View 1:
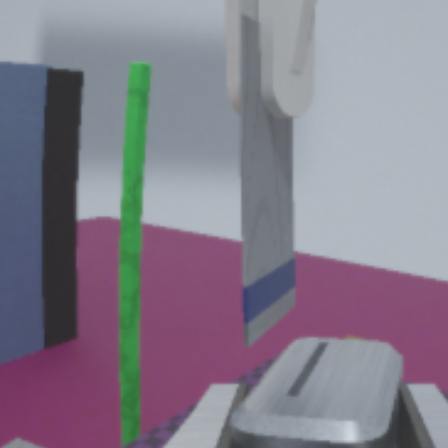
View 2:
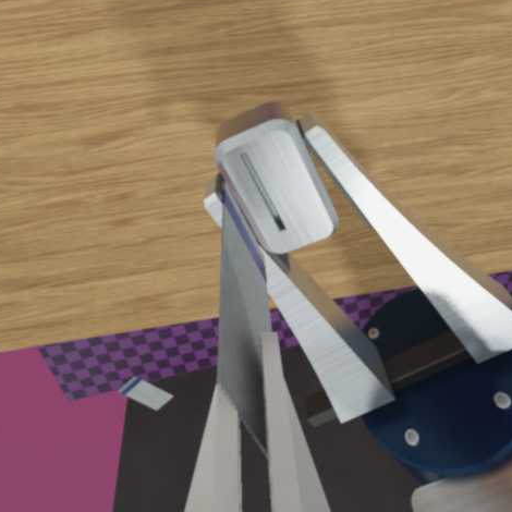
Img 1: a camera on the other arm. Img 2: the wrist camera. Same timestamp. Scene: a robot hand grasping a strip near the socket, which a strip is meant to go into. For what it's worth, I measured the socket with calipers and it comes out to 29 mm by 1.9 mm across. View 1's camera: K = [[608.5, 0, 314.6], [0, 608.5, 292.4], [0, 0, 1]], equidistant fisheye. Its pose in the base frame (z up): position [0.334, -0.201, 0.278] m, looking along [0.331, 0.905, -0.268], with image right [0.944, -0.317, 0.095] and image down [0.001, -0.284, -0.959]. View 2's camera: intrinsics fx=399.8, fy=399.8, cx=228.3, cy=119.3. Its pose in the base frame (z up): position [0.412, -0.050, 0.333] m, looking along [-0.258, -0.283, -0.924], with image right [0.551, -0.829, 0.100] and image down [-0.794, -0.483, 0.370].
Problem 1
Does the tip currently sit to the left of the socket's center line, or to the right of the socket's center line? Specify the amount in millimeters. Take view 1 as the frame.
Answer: 7 mm left
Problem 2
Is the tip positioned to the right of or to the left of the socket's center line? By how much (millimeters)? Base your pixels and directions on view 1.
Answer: 7 mm left
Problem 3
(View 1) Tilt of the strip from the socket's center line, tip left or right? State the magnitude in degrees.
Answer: 0 degrees
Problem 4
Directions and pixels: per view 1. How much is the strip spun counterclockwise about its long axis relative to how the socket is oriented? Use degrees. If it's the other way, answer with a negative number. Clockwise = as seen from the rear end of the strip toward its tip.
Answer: -2
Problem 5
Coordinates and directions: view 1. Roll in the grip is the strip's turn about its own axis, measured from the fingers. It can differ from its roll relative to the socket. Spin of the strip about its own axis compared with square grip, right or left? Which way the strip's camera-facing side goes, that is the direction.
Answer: Right
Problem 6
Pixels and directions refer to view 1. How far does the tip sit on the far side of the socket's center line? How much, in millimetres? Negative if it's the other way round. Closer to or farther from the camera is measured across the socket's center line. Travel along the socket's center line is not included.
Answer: 1
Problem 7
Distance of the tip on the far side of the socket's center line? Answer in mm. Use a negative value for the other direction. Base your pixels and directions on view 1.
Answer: 1
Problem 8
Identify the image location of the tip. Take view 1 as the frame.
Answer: (272, 323)
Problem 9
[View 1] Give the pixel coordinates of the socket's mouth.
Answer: (309, 365)
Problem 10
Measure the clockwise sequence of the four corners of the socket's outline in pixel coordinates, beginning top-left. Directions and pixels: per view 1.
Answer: (319, 342), (328, 342), (296, 395), (284, 394)
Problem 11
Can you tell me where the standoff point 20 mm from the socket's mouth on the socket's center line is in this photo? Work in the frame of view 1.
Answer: (308, 260)
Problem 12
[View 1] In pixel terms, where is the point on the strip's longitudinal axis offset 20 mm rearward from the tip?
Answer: (270, 215)
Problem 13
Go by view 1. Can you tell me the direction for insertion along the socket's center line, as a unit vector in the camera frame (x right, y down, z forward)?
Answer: [0.00, 0.97, 0.23]
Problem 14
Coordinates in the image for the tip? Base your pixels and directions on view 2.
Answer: (244, 220)
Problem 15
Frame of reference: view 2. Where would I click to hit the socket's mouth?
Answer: (263, 194)
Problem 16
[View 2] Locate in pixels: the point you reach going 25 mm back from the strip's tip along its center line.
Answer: (248, 292)
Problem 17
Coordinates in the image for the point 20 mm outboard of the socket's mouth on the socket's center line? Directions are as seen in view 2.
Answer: (269, 240)
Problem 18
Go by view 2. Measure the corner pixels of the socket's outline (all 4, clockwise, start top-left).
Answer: (239, 156), (245, 153), (285, 229), (280, 231)
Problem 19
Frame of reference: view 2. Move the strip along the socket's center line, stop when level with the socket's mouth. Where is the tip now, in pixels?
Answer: (243, 203)
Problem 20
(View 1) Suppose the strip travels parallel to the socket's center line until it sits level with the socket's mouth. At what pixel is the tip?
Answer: (273, 364)
